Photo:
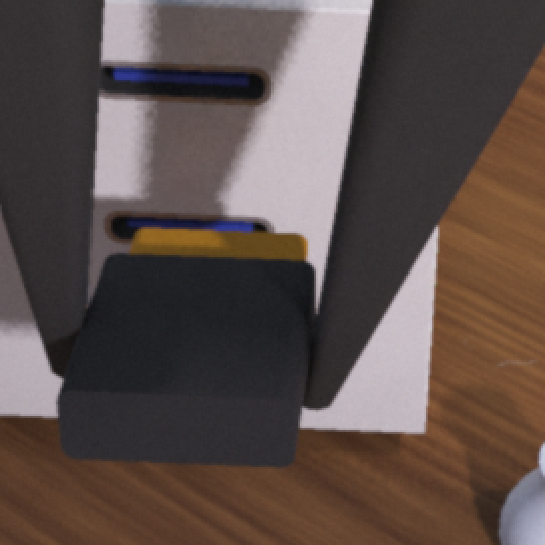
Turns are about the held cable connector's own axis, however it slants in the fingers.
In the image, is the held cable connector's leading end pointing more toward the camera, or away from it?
Away

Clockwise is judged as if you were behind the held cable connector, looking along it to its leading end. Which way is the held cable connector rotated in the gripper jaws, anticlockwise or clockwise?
Anticlockwise

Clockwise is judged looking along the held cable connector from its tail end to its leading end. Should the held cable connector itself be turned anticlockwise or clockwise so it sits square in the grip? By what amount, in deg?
Clockwise, 8°

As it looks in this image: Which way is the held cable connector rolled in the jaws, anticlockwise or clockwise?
Anticlockwise

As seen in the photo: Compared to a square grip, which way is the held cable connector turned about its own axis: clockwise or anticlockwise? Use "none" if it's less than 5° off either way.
Anticlockwise
